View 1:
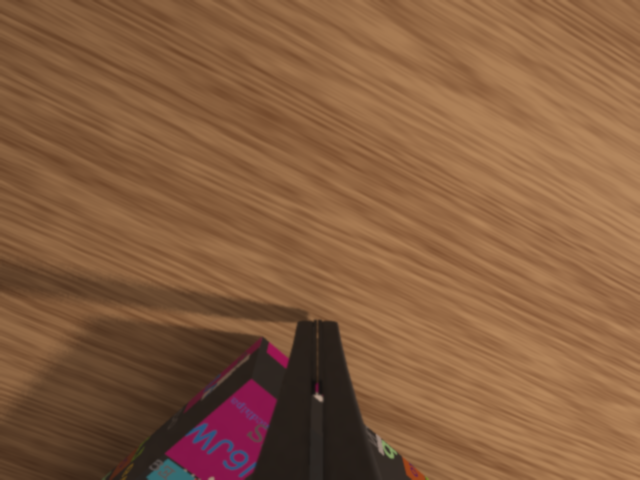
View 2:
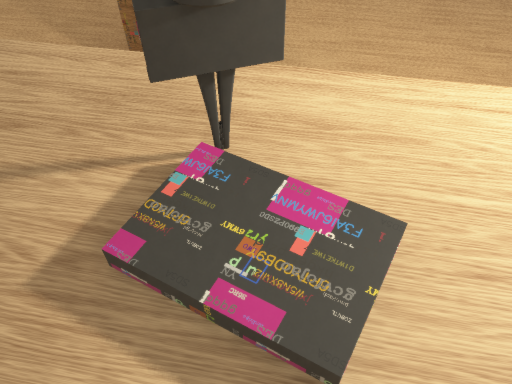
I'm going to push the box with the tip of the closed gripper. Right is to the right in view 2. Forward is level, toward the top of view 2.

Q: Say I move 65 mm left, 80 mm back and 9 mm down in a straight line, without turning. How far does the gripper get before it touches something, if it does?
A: About 13 mm
